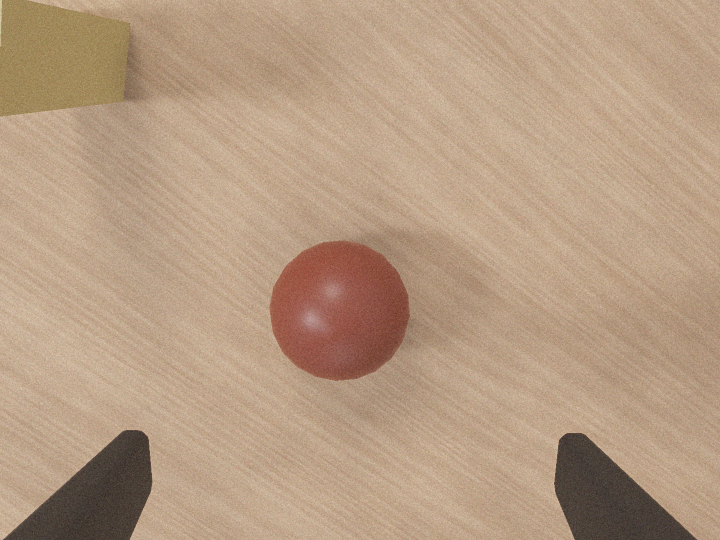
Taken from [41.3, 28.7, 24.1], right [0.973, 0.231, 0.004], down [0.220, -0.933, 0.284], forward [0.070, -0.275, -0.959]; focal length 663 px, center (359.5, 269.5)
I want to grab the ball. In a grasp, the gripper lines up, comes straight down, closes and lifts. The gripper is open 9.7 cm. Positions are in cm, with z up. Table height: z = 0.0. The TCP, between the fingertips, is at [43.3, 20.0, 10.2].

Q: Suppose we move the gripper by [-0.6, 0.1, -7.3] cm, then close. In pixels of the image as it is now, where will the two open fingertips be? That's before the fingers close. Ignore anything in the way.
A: [196, 335] and [479, 338]

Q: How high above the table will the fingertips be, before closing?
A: 2.9 cm

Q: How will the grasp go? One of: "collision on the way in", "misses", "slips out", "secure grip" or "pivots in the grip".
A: secure grip

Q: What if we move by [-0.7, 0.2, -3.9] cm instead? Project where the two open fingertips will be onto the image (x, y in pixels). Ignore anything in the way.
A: [169, 375] and [499, 377]

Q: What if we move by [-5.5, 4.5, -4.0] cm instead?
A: [19, 197] and [375, 200]
